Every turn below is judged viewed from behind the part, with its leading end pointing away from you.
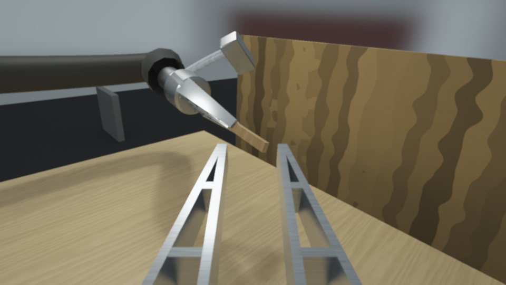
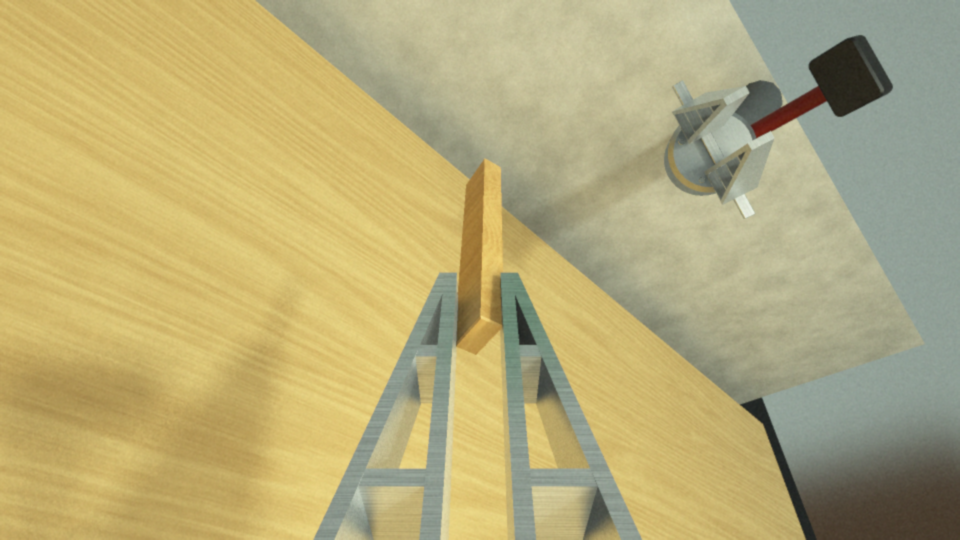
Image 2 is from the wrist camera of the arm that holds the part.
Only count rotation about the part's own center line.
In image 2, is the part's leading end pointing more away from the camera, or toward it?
Away

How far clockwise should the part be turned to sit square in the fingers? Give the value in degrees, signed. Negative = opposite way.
-31.7

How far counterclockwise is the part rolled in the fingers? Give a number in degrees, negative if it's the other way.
-31.7
